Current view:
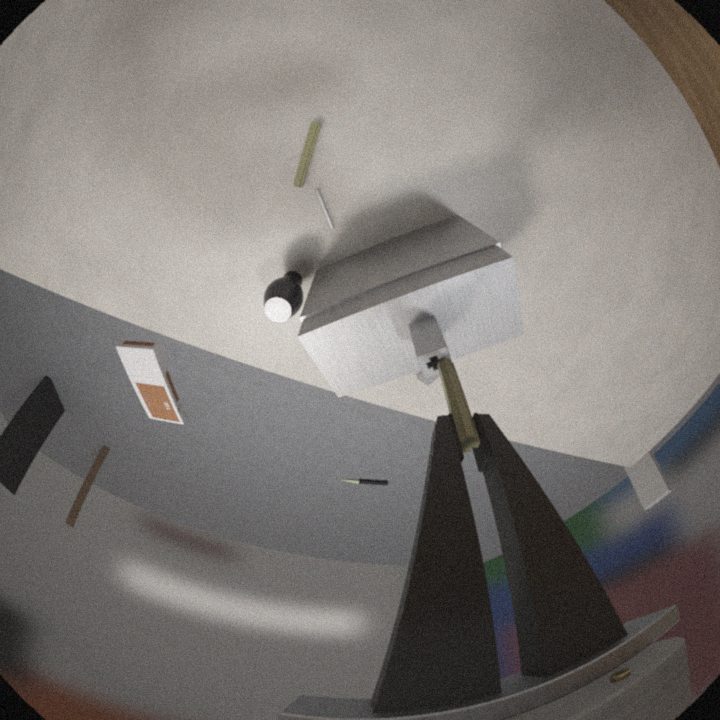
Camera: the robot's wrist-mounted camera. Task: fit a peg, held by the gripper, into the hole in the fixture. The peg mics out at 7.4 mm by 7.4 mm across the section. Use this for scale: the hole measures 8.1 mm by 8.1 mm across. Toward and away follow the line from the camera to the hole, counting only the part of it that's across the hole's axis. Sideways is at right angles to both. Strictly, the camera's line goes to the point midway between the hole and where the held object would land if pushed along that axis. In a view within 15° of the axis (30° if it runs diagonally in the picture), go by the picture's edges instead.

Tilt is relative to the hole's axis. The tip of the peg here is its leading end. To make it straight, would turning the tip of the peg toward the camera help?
Yes

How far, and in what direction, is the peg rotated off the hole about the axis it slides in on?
24 degrees clockwise

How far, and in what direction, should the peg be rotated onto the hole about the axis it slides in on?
24 degrees counterclockwise

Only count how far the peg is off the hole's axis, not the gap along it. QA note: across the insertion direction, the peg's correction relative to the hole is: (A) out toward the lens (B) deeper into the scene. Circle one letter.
A

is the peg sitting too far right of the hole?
yes

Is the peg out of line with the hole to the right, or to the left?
right

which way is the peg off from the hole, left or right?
right
